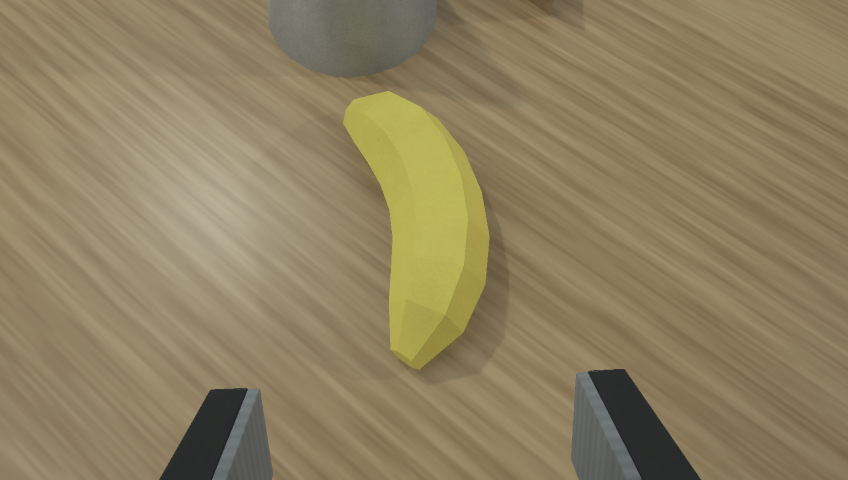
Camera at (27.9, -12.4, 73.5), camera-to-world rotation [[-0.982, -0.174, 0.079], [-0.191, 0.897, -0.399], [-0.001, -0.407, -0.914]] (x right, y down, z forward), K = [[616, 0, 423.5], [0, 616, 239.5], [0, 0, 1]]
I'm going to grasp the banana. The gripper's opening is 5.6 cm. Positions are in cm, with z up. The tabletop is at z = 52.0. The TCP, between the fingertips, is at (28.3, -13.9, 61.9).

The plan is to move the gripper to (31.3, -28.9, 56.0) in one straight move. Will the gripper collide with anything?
No
